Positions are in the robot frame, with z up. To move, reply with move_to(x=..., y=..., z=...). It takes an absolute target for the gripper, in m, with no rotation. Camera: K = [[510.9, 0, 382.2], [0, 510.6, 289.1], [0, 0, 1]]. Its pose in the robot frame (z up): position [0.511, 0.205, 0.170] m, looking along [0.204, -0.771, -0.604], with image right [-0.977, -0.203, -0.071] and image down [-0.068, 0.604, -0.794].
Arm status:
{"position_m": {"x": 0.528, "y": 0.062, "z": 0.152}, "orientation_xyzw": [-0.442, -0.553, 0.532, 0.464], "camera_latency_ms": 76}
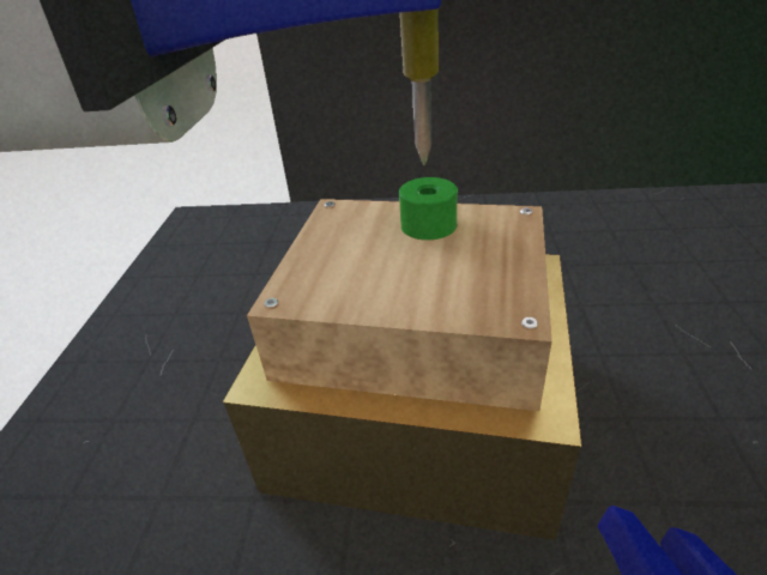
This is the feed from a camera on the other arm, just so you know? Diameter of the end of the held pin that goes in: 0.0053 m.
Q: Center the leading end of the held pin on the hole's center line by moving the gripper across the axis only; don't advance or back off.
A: move_to(x=0.527, y=0.059, z=0.152)
